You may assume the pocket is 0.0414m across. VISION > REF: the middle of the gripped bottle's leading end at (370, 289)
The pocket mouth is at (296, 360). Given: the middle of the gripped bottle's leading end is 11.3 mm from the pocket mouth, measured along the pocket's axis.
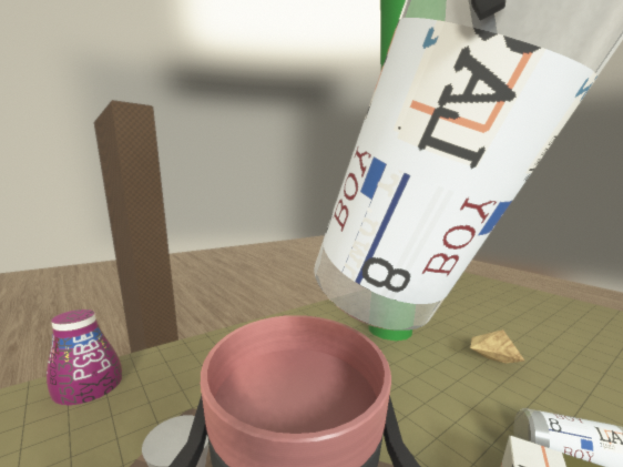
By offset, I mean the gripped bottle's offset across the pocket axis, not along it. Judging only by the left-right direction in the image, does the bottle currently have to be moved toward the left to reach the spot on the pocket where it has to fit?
Yes

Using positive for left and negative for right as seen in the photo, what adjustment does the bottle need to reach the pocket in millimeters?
+18 mm

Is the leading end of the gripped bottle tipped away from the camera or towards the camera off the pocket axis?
away

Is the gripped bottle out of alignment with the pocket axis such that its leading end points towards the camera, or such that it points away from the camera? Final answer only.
away

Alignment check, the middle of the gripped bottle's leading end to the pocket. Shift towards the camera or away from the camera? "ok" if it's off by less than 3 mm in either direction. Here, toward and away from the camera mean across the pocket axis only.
towards

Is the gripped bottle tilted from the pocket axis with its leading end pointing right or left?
left

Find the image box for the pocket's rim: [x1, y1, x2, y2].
[208, 317, 383, 432]

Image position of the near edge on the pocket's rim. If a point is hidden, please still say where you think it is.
(279, 432)

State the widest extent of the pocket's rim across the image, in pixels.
176

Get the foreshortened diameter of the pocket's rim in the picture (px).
116

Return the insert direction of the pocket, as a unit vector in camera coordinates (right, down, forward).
[-0.02, 0.92, 0.39]

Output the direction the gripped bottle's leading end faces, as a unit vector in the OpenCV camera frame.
[-0.26, 0.78, 0.57]

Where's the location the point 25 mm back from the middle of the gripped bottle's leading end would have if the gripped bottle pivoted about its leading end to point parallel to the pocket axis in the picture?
(380, 197)

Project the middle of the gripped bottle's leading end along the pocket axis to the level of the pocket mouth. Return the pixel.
(366, 324)
